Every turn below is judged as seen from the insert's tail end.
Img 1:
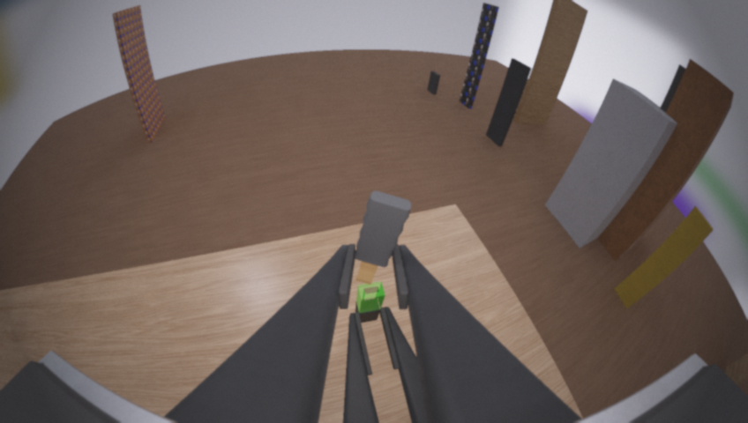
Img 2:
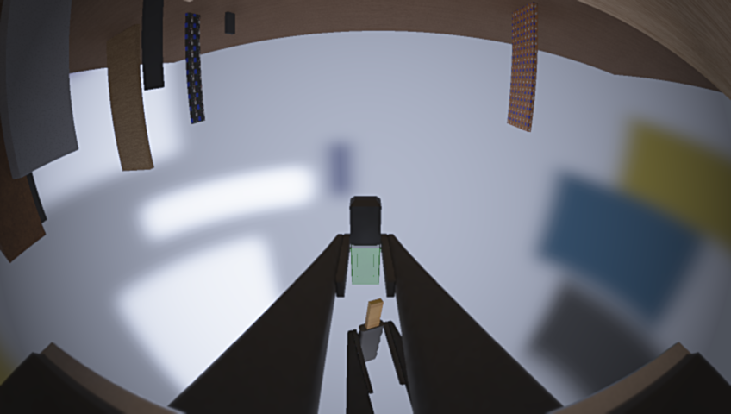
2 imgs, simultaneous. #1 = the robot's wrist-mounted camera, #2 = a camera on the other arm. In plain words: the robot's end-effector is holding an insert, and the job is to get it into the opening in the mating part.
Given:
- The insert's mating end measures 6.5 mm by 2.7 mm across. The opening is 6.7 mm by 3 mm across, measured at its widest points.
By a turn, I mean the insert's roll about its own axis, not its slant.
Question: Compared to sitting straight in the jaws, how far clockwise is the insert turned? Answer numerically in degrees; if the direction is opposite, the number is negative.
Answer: +12

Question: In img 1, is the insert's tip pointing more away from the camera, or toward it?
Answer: away
